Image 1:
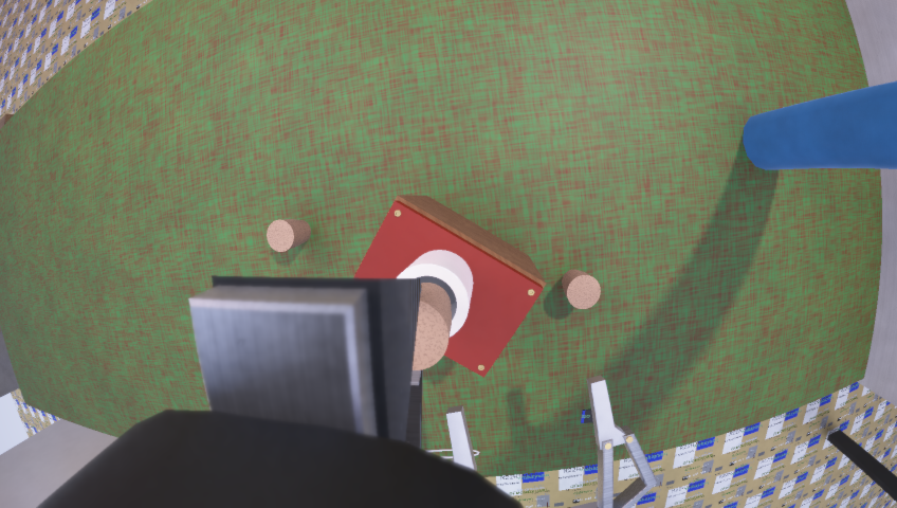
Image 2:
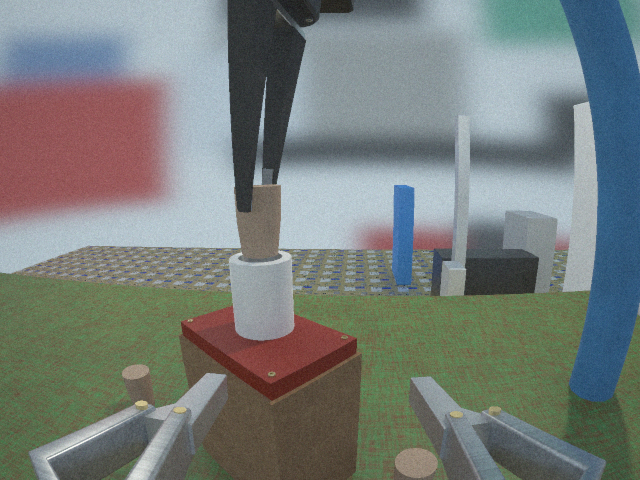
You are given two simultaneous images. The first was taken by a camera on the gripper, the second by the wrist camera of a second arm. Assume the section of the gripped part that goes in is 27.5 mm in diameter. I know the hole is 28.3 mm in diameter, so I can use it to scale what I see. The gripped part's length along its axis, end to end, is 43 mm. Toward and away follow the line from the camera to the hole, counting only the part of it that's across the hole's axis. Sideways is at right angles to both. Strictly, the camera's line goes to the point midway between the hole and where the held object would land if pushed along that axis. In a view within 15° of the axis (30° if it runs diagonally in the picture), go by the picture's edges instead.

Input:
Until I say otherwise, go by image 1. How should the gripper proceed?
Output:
It's lined up and straight, so guide it straight in.
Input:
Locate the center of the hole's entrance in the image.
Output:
(427, 304)
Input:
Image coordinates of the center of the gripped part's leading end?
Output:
(427, 305)
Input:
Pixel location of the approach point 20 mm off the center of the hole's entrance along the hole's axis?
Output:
(420, 316)
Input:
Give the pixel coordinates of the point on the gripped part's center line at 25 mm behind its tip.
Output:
(418, 321)
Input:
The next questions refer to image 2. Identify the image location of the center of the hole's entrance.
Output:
(260, 256)
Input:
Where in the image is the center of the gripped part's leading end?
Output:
(260, 254)
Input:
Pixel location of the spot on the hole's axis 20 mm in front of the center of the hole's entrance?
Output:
(258, 225)
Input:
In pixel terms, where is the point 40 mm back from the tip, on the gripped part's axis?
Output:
(257, 190)
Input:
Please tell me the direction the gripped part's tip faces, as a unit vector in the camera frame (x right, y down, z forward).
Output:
[0.01, 0.98, 0.20]
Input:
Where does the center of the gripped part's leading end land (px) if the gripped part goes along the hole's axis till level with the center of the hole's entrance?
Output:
(260, 256)
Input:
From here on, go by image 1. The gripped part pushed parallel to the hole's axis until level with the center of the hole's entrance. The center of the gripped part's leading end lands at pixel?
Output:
(428, 304)
